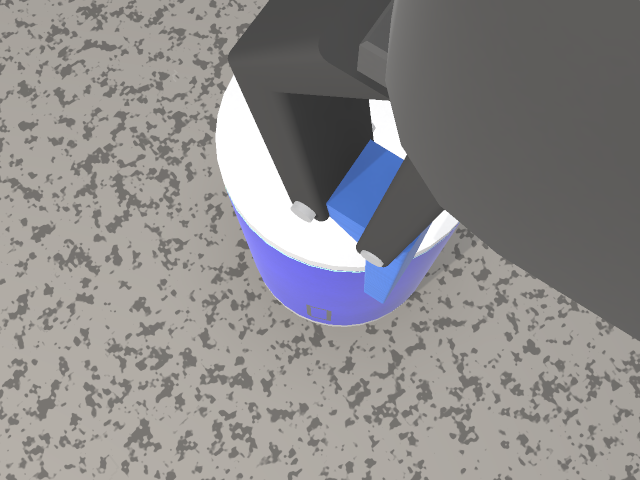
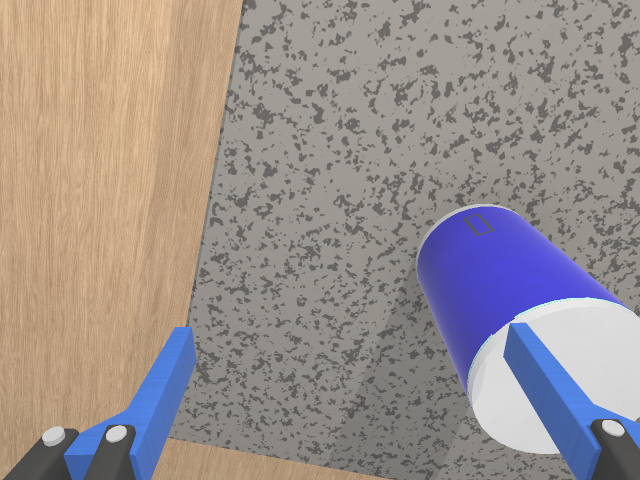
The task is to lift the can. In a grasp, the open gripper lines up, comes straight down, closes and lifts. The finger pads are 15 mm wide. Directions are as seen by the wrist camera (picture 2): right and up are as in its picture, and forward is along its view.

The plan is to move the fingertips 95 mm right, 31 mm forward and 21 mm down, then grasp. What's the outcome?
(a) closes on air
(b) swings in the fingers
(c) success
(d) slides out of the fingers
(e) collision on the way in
c

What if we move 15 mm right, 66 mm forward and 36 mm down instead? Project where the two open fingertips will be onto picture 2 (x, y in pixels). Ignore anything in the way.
(261, 384) and (479, 381)

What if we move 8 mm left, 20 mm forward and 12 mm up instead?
(187, 302) and (463, 299)

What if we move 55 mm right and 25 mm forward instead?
(348, 329) and (616, 326)

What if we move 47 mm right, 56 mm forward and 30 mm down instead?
(327, 378) and (556, 376)
